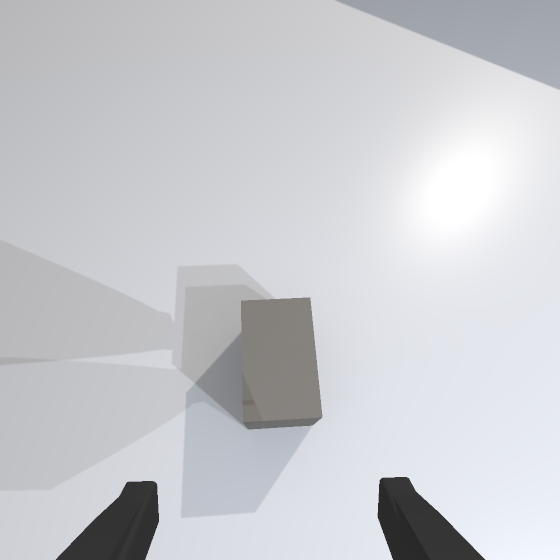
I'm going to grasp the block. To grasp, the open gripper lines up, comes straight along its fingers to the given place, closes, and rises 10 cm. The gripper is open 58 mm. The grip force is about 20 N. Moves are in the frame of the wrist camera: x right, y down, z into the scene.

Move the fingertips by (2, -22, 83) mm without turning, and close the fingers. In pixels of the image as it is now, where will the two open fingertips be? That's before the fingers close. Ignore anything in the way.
(218, 354) and (338, 353)

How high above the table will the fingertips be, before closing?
17 mm

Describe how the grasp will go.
It's held firmly, and lifts cleanly.
